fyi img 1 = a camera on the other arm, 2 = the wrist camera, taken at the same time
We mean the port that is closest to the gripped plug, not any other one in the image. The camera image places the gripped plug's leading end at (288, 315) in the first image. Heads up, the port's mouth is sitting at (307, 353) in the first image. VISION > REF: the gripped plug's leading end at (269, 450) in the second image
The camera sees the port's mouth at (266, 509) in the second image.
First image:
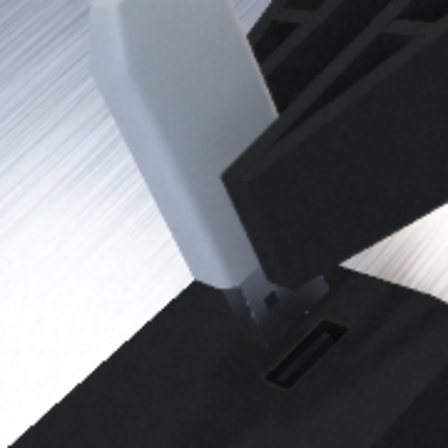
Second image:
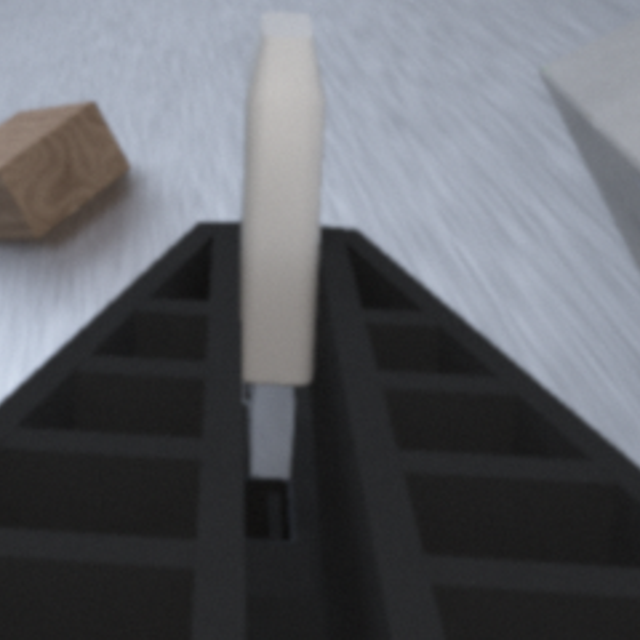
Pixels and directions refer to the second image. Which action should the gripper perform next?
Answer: It's lined up and straight, so guide it straight in.
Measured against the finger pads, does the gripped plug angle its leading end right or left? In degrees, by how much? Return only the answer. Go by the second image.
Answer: 0°
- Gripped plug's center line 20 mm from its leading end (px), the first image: (233, 193)
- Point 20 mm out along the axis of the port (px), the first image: (254, 238)
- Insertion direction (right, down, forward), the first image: [0.35, 0.77, 0.54]
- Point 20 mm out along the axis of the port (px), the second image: (273, 344)
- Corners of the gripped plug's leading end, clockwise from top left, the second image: (248, 422), (287, 424), (291, 480), (249, 478)
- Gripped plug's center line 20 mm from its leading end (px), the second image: (276, 283)
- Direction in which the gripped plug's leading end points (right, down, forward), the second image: [-0.01, 0.97, 0.22]
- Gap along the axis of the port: 7 mm
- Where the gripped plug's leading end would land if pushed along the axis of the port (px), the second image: (266, 508)
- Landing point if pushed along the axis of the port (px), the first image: (306, 354)
